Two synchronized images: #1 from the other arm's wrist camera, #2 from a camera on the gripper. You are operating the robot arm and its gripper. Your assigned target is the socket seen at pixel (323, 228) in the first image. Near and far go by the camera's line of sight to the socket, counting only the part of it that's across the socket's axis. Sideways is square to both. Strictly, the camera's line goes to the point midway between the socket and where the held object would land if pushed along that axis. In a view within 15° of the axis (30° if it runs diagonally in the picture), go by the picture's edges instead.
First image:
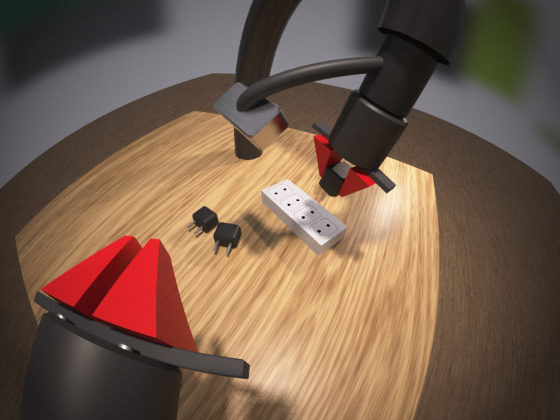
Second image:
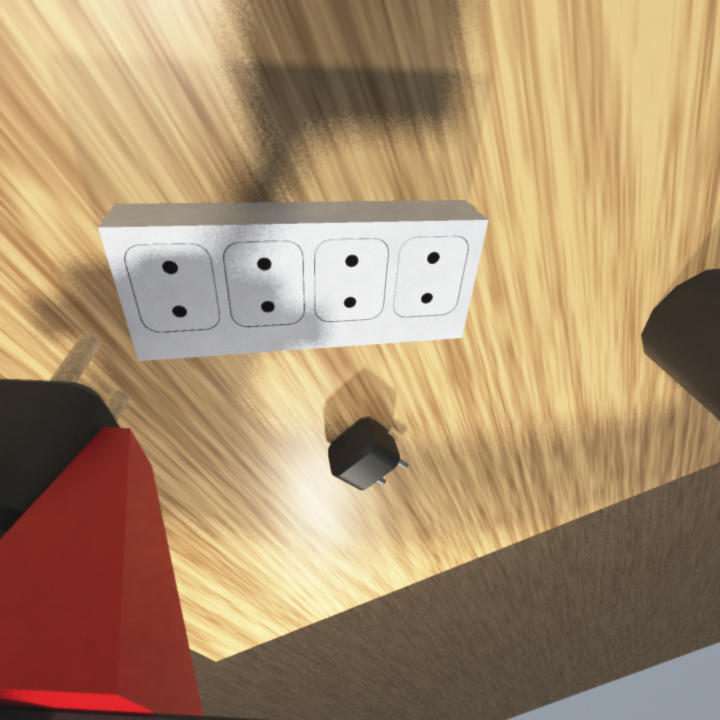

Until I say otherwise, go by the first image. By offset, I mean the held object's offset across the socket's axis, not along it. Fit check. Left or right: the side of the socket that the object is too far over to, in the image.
Left
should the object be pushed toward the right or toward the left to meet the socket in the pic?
toward the right
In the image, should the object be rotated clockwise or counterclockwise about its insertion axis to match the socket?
clockwise
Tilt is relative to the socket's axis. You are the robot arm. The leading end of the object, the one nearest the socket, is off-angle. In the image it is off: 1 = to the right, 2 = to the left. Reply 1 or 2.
2
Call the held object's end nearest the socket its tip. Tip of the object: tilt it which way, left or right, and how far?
16° to the right
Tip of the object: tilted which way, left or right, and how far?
16° to the left
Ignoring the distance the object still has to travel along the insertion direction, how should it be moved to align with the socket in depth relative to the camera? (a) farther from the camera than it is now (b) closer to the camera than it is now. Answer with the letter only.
a
